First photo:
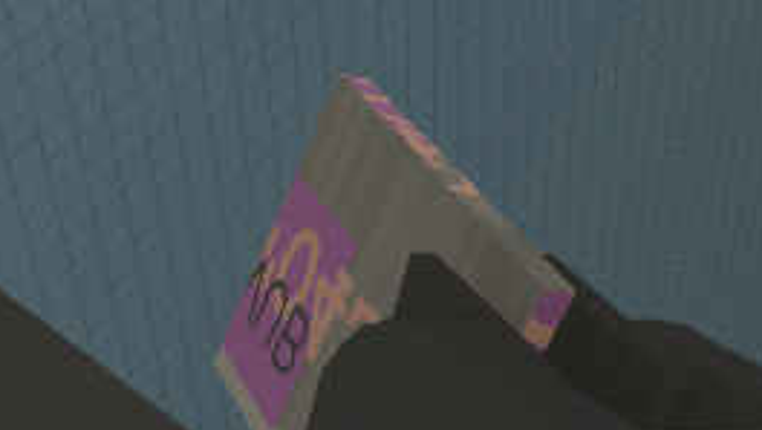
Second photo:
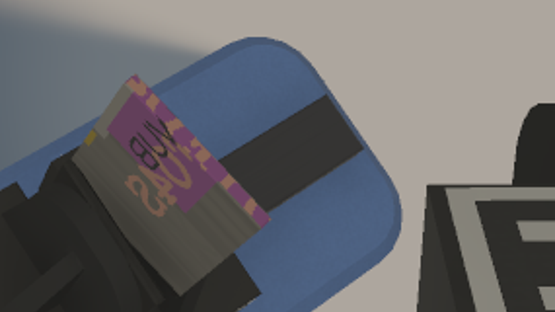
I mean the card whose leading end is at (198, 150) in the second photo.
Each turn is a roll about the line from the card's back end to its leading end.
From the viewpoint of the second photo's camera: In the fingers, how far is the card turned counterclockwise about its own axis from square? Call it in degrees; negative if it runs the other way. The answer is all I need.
10.1
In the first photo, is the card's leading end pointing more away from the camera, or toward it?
away
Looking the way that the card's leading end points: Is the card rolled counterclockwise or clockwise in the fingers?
clockwise
